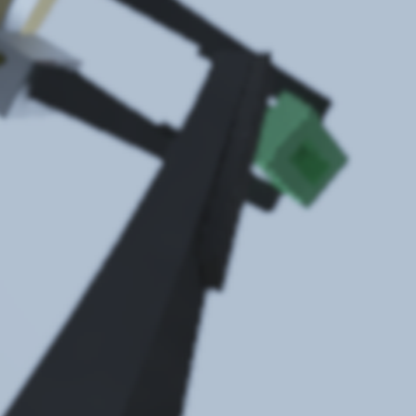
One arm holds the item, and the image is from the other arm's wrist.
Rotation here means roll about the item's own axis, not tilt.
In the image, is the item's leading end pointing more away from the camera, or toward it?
Toward

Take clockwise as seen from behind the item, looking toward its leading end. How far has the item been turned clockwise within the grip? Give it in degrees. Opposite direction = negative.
-19

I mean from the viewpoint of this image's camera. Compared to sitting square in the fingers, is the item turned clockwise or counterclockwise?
Clockwise
